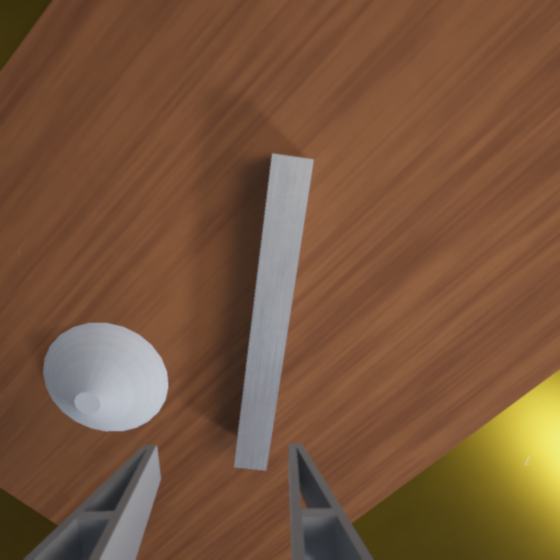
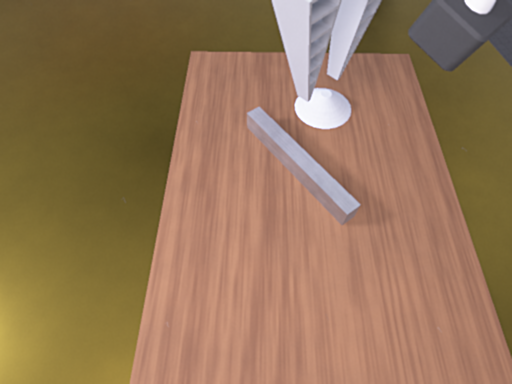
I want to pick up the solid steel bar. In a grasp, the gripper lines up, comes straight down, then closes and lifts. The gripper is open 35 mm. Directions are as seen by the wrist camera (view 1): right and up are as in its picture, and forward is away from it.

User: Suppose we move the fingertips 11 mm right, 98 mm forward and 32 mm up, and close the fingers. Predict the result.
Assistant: It's held firmly, and lifts cleanly.

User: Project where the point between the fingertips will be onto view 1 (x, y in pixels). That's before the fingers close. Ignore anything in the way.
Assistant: [272, 312]

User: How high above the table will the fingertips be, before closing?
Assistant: 7 mm

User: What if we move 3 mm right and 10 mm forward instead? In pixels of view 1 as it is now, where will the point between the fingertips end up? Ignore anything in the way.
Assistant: [240, 445]

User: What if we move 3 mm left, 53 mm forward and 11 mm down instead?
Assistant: [235, 426]

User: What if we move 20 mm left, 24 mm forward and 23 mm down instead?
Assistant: [173, 496]

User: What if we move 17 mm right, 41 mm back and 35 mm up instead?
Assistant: [289, 368]

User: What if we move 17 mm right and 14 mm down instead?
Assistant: [287, 513]

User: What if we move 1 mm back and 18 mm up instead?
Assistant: [223, 394]
